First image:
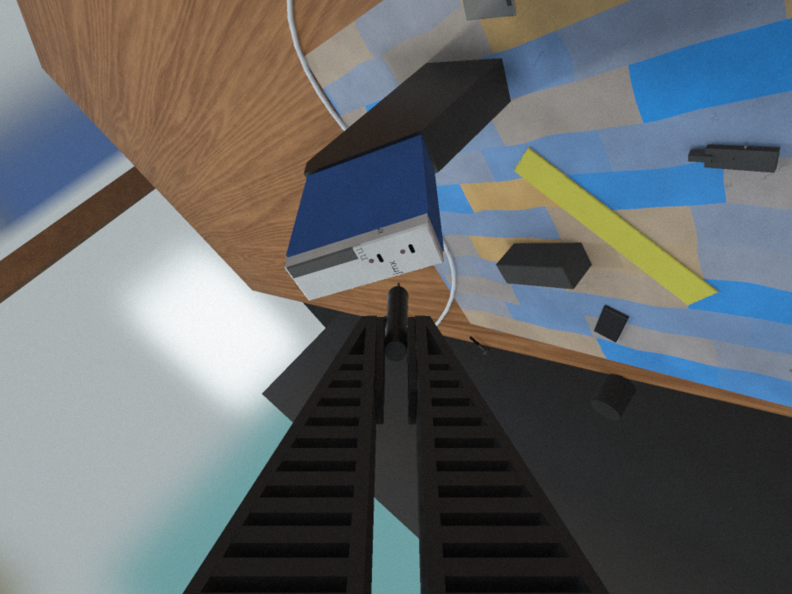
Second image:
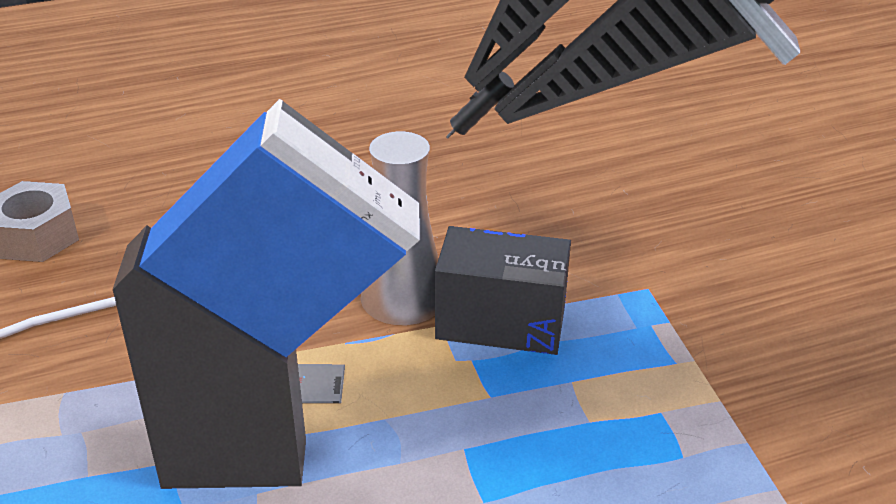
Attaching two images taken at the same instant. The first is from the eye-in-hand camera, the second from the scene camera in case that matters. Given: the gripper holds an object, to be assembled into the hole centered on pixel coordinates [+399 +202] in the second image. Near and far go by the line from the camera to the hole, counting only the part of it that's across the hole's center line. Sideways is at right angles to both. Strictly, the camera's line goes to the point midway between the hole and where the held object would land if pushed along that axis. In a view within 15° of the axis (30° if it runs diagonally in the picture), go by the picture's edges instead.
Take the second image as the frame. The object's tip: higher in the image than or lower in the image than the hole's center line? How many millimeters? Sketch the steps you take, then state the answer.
Tip at (448, 136), hole at (399, 202)
Gap along the axis ≈ 26.4 mm
Pushed straight in, it lands at (393, 185)
Its miss has a component of 16.6 px up in the image
Scale that way ≈ 3.02 px/mm
Offset = 16.6 / 3.02 = 5.5 mm
=> 5.5 mm higher

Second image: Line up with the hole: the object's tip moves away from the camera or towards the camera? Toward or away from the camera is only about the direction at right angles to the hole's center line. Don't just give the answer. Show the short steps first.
The second image: tip at (448, 136), hole at (399, 202)
The first image: tip at (398, 286), hole at (411, 248)
Let g be the gap along the axis, d the offset away from the second image's camera, and s the offset downward in the second image
s ≈ -5.5 mm
In the second image it looks 25.9 mm out along the axis: 0.9 g + 0.43 d = 25.9
In the first image it looks 12.3 mm out along the axis: 0.63 g - 0.77 d + 0.09 s = 12.3
Solving: g = 26.4 mm, d = 5.0 mm
=> towards

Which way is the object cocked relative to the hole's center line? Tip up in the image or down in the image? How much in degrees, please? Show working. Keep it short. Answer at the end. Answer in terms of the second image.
Tip at (448, 136)
20 mm back along its center line: (490, 95)
If it were straight, that would be at (491, 96)
The difference has a component of 2.2 px up in the image
At about 3.18 px/mm, that's 2.2 / 3.18 = 0.7 mm
Its rear end leans asin(0.7 / 20) = 2° that way, so its tip points down in the image
=> 2 deg down

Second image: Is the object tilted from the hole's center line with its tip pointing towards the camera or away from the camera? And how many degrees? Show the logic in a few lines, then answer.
Tip at (448, 136)
20 mm back along its center line: (490, 95)
If it were straight, that would be at (491, 96)
The difference has a component of 0.1 px towards the camera
At about 1.01 px/mm, that's 0.1 / 1.01 = 0.1 mm
Its rear end leans asin(0.1 / 20) = 0° that way
=> 0 deg

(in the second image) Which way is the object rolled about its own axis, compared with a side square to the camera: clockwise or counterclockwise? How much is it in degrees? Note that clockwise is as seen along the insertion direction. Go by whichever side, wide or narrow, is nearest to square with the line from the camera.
Can't tell exactly from this view: somewhere between 9 deg clockwise and 31 deg counterclockwise. I'd look again from closer, or from another side.
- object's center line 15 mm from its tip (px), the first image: (397, 319)
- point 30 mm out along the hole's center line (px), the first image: (413, 305)
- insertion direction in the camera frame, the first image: [0.00, -0.71, 0.71]
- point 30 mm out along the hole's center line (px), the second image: (463, 146)
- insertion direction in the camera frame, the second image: [-0.69, 0.58, 0.43]
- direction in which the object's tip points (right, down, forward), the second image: [-0.67, 0.60, 0.44]
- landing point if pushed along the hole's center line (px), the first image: (398, 237)

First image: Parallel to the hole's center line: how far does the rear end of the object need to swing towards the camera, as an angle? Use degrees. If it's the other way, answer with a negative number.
0

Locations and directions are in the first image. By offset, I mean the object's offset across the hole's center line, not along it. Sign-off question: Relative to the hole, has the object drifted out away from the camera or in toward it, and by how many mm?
In toward the camera, 5.4 mm
